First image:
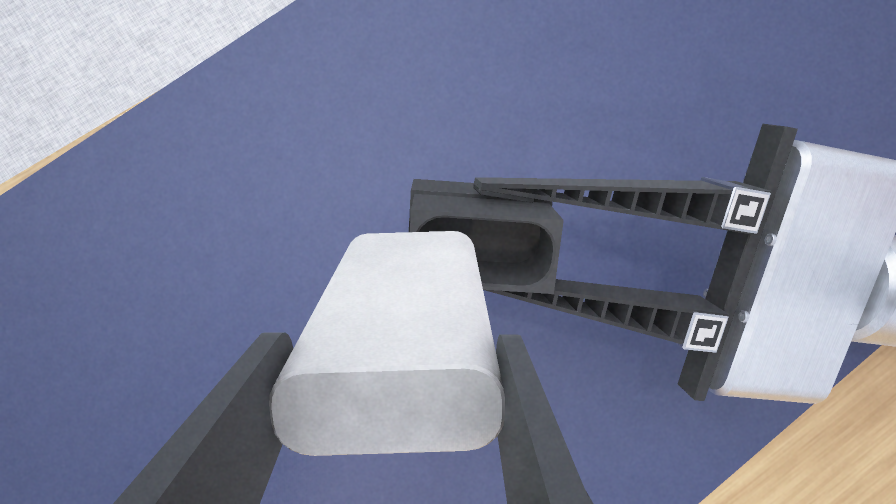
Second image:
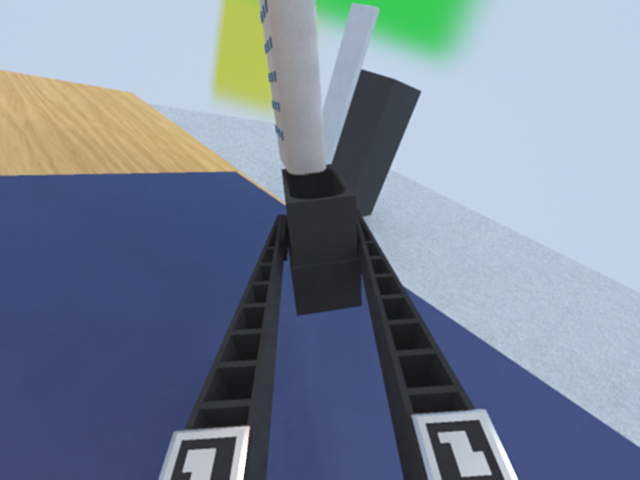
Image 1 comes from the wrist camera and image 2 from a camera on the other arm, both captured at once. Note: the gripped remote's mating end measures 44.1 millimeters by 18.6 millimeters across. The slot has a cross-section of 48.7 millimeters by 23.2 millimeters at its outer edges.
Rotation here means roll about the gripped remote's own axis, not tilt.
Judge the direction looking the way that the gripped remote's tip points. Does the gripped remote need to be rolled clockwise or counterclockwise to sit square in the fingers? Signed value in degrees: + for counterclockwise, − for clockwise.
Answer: -3

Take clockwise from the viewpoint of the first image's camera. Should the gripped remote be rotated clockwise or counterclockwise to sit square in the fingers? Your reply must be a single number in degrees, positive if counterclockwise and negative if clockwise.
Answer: -3

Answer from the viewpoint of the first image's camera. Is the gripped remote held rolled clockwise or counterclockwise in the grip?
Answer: counterclockwise

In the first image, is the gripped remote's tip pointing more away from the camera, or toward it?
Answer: away
